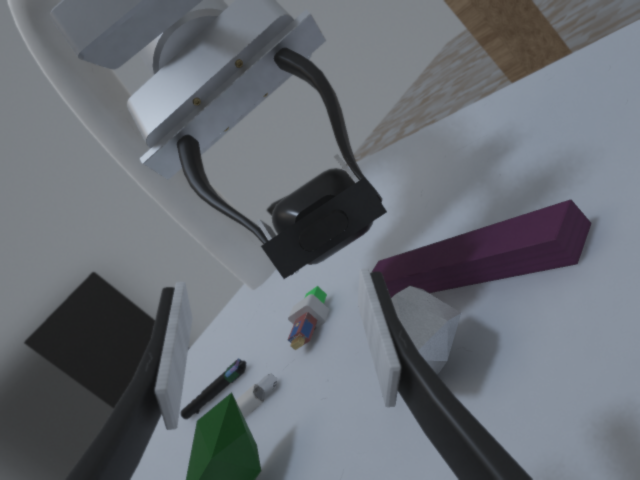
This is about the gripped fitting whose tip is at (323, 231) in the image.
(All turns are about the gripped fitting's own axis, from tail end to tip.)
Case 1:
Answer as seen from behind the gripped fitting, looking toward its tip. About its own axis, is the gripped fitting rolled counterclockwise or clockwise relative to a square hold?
Counterclockwise
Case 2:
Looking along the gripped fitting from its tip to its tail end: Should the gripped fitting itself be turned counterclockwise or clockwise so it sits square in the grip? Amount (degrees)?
Counterclockwise, 6°
